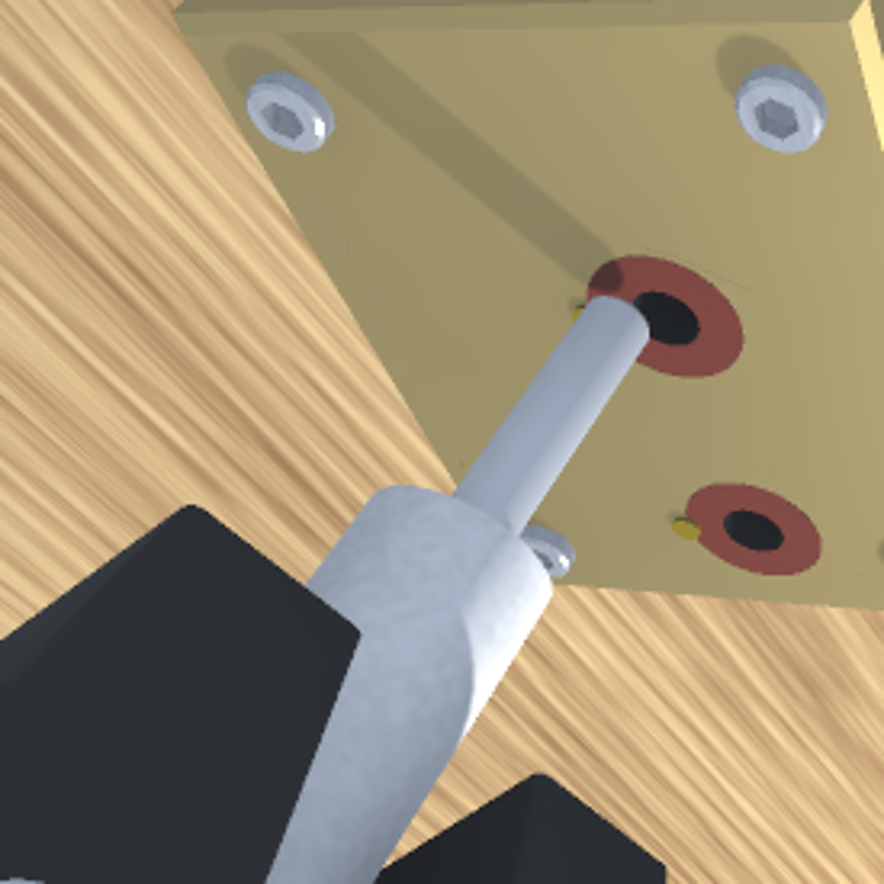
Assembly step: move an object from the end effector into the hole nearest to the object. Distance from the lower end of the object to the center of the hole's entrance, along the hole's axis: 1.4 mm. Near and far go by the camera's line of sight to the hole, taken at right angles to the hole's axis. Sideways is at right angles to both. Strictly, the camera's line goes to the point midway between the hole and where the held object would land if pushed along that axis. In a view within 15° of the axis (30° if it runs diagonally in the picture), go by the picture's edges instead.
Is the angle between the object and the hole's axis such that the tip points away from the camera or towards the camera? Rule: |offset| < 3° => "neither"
towards

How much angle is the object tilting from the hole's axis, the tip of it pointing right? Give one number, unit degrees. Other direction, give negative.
4

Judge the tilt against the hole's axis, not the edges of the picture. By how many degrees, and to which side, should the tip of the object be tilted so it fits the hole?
4° to the left

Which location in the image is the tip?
(623, 314)

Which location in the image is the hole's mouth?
(665, 318)

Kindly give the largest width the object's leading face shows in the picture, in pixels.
49

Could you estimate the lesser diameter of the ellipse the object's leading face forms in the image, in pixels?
27

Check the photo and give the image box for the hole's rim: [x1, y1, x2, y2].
[630, 291, 700, 345]

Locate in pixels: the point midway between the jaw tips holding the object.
(269, 827)

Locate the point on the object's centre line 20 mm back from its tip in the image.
(439, 581)

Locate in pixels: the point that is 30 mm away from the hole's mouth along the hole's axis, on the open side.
(434, 746)

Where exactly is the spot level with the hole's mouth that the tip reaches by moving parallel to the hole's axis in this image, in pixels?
(632, 298)
